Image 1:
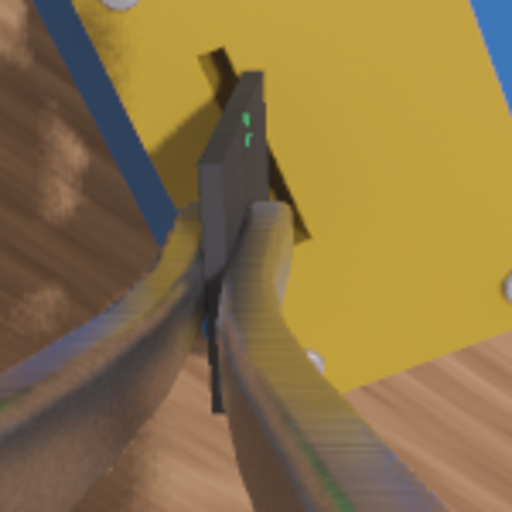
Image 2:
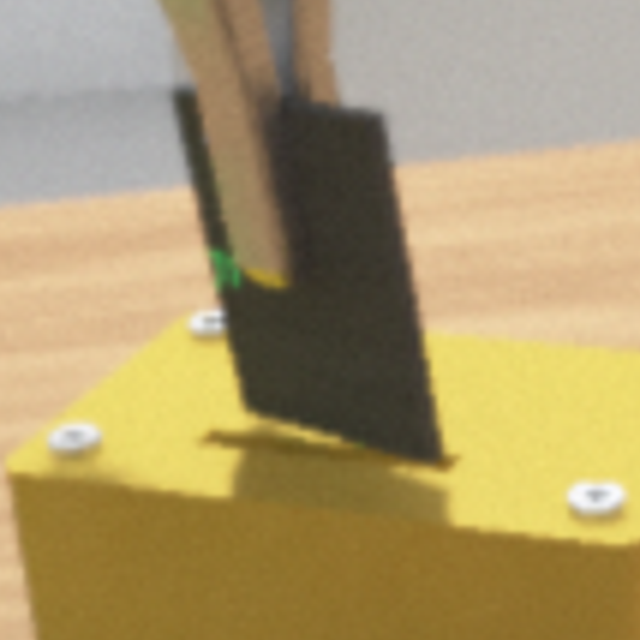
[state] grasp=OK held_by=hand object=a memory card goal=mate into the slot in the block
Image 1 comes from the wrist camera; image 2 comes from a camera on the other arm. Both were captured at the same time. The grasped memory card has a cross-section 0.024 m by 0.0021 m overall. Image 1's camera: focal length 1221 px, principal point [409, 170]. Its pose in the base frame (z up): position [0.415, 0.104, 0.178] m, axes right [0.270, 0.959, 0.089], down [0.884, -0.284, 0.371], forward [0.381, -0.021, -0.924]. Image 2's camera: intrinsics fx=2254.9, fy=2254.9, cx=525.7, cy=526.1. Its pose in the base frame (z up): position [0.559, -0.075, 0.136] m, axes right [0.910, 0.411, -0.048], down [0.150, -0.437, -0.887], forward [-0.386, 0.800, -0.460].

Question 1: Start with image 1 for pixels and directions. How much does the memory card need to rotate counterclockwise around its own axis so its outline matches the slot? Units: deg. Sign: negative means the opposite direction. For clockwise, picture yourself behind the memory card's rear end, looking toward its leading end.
21

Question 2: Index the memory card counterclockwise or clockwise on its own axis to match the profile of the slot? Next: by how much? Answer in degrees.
Counterclockwise, 21°

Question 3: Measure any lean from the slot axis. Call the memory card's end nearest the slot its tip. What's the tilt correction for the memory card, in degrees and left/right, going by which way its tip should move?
5° left

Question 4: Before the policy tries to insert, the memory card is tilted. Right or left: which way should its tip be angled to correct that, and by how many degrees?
Left, 5 degrees

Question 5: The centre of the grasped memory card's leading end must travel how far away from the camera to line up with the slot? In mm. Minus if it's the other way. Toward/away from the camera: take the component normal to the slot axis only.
-1.8

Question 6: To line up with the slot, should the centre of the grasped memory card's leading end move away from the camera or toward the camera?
Toward

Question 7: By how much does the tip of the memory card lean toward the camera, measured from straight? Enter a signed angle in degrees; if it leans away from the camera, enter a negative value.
-2°

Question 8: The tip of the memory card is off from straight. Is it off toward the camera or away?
away

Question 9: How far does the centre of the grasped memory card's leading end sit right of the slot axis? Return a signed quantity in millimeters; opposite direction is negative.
0.5

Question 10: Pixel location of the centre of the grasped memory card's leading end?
[259, 172]

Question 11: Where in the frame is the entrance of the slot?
[255, 152]

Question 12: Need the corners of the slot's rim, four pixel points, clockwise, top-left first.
[196, 58], [223, 47], [311, 239], [286, 249]

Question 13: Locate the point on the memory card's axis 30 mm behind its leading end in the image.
[219, 284]

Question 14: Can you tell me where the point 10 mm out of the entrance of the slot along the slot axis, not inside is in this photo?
[253, 185]

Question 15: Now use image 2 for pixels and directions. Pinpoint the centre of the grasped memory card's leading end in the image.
[341, 435]

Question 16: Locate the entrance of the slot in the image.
[326, 449]

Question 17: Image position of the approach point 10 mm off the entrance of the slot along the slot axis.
[316, 348]

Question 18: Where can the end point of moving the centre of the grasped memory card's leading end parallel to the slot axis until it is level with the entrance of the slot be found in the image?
[343, 453]

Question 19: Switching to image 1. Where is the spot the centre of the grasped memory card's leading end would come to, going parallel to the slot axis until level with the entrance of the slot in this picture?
[259, 166]

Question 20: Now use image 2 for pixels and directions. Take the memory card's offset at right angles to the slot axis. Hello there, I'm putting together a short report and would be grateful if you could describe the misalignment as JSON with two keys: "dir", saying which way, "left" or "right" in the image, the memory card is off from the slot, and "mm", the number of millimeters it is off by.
{"dir": "right", "mm": 1.5}
